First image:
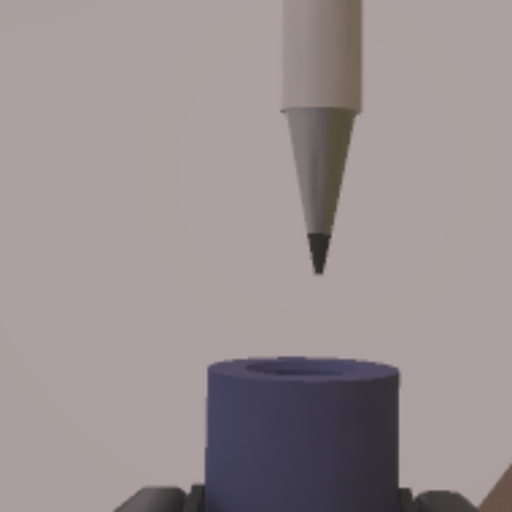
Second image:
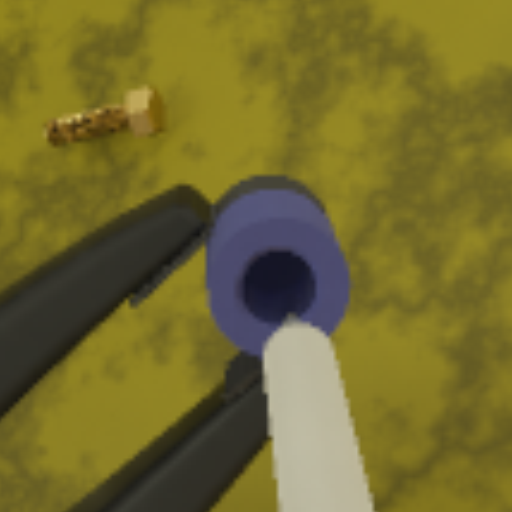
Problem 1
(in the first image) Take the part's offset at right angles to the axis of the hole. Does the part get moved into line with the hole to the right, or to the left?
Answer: left
